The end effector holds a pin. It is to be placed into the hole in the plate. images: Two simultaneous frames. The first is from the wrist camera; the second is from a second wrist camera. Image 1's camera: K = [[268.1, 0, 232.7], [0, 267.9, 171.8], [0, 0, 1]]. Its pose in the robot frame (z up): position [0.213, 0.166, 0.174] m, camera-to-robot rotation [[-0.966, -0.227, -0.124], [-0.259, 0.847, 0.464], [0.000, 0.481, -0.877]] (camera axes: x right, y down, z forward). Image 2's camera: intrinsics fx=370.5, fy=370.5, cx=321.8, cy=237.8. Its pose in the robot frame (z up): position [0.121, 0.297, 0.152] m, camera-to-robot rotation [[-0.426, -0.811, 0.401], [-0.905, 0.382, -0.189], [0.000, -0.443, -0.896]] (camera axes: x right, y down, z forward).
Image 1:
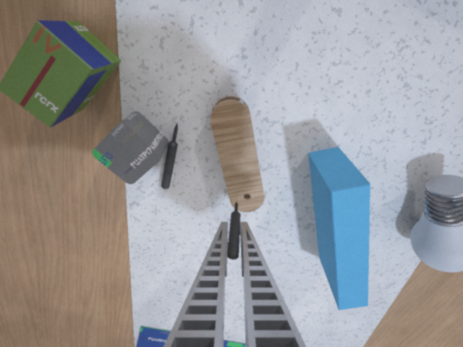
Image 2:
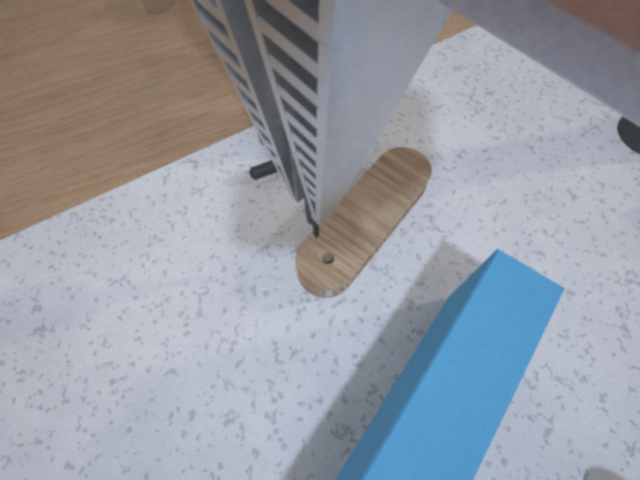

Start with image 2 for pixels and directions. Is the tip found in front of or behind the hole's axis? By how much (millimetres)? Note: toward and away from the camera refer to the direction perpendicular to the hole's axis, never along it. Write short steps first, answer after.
Image 2: tip at [316, 238], hole at [327, 258]
Image 1: tip at [236, 201], hole at [247, 197]
Let g be the gap along the axis, d the offset away from image 2's camera, and s the offset to the right in image 2
s ≈ -4.6 mm
In image 2 it looks 7.8 mm out along the axis: 0.39 g + 0.92 d + 0.04 s = 7.8
In image 1 it looks 2.5 mm out along the axis: 0.56 g - 0.59 d - 0.58 s = 2.5
Solving: g = 6.1 mm, d = 6.1 mm
Answer: Behind, 6.1 mm

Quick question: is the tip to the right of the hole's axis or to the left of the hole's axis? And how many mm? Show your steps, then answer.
Tip at [316, 238], hole at [327, 258]
Gap along the axis ≈ 6.1 mm
Pushed straight in, it lands at [316, 244]
Its miss has a component of 11.1 px to the left
Scale that way ≈ 2.41 px/mm
Offset = 11.1 / 2.41 = 4.6 mm
Answer: Left, 4.6 mm
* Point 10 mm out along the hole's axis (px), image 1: [247, 205]
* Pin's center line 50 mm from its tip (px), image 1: [233, 253]
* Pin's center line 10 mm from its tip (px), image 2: [315, 225]
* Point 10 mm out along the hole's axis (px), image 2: [328, 247]
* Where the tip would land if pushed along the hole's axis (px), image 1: [236, 196]

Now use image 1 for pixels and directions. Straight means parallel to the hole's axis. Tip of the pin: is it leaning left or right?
Right.

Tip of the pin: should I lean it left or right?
Left.
